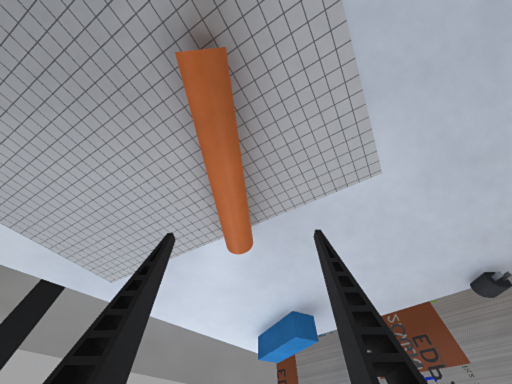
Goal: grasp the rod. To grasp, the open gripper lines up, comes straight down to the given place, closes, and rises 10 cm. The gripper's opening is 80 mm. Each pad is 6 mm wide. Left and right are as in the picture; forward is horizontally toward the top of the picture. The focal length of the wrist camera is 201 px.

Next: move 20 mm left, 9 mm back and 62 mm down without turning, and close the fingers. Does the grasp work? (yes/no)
no

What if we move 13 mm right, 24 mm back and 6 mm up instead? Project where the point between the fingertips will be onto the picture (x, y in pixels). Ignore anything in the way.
(265, 268)

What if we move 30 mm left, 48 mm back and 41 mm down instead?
(214, 235)

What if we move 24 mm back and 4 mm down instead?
(245, 253)

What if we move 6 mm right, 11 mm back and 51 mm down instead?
(254, 195)
